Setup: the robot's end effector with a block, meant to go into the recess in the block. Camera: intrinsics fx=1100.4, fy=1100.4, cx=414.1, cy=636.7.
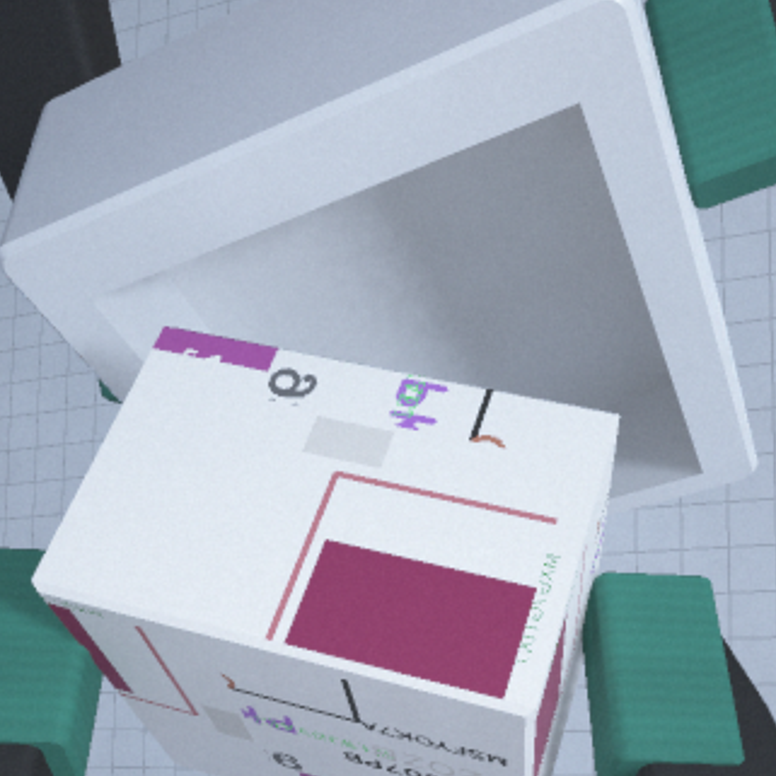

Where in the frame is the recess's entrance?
(423, 394)
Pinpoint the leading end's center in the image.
(405, 497)
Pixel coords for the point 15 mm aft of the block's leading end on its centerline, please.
(355, 630)
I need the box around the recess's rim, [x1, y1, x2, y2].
[90, 102, 702, 576]
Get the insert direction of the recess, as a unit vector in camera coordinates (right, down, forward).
[0.00, -0.83, 0.55]
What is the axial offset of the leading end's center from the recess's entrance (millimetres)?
10
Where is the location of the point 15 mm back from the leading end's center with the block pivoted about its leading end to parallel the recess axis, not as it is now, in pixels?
(404, 625)
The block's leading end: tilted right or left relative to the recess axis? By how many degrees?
18 degrees right
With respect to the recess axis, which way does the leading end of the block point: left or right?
Right
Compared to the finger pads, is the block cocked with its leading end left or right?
Right
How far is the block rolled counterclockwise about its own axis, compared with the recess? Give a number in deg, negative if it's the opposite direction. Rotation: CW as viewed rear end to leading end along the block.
-20
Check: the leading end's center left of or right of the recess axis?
Left
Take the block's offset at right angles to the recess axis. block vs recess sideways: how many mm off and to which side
2 mm, left
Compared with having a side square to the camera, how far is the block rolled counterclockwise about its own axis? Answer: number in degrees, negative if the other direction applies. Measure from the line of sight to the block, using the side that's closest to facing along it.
16
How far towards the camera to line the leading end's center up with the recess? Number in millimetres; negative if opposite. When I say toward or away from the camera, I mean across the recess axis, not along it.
4
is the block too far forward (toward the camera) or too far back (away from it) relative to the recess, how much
too far back, 4 mm
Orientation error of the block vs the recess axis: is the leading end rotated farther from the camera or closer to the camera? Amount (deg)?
8 degrees closer
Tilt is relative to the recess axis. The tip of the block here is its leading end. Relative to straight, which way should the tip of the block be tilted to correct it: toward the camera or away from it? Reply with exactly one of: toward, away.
away
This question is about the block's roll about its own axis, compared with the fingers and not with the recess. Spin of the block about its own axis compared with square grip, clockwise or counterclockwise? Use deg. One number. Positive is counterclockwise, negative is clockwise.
9
